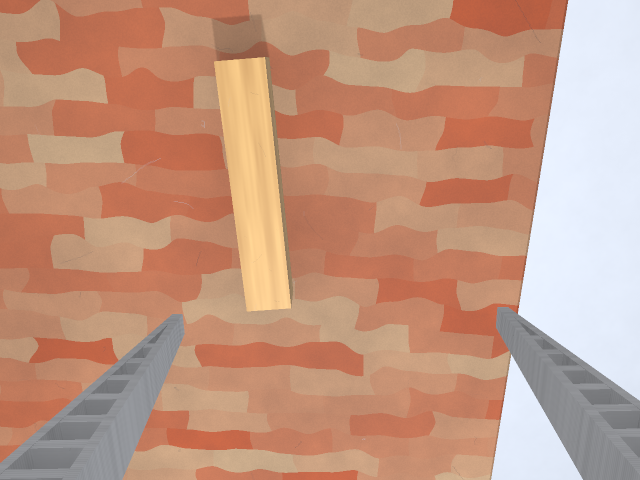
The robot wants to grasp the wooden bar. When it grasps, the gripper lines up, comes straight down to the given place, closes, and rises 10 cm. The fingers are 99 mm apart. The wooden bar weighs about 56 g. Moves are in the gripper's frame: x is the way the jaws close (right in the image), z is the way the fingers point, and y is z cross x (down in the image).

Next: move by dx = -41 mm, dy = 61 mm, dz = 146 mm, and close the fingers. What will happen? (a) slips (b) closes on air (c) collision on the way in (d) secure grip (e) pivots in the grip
d

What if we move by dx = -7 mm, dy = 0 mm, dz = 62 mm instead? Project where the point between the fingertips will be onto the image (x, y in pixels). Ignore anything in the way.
[319, 254]

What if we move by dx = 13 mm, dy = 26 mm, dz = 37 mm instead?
[371, 337]
